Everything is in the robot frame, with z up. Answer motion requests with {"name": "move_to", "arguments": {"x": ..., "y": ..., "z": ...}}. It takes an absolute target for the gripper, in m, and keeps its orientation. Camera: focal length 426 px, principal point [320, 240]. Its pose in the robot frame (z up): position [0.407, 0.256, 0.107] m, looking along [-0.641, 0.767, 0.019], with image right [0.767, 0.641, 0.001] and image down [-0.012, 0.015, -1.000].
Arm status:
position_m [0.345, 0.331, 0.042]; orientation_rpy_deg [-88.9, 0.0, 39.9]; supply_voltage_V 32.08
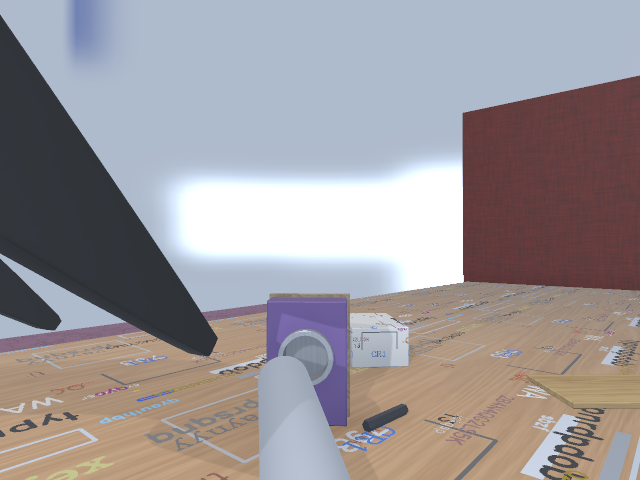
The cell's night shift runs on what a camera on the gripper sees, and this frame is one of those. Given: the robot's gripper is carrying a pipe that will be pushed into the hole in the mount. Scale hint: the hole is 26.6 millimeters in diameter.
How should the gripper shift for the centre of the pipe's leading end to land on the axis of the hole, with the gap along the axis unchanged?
{"name": "move_to", "arguments": {"x": 0.350, "y": 0.335, "z": 0.042}}
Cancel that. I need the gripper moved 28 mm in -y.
{"name": "move_to", "arguments": {"x": 0.345, "y": 0.303, "z": 0.042}}
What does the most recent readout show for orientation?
[-88.9, 0.0, 39.9]
